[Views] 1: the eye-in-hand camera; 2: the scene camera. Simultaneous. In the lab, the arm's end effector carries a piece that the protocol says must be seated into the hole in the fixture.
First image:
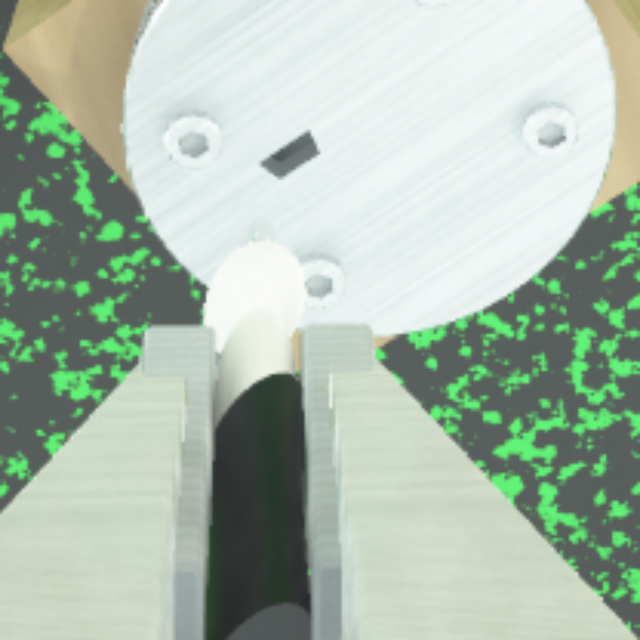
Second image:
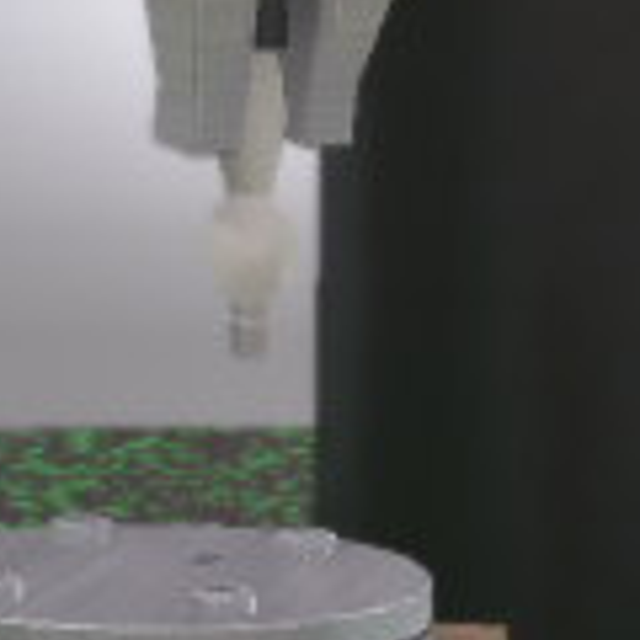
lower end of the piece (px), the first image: (255, 242)
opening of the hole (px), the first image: (291, 156)
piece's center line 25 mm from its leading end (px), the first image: (254, 397)
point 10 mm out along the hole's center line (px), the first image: (293, 202)
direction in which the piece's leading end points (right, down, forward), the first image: [-0.10, -0.41, 0.90]
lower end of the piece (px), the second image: (246, 355)
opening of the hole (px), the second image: (202, 559)
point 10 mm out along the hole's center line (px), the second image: (204, 457)
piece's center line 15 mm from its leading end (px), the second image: (248, 201)
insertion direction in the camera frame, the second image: [0.00, 0.98, 0.22]
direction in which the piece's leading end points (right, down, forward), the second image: [0.00, 0.98, 0.22]
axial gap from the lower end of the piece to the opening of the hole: 20 mm
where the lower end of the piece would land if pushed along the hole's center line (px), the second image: (243, 557)
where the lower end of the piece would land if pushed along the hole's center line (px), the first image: (256, 145)
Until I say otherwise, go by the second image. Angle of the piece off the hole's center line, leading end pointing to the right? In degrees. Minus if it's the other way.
0
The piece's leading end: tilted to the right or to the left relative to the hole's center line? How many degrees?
0°
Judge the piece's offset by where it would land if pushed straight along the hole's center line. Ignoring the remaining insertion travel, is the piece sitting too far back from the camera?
Yes.
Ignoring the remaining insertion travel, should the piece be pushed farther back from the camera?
No.
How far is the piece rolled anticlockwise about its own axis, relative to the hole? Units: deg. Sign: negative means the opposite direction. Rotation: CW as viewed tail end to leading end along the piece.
28
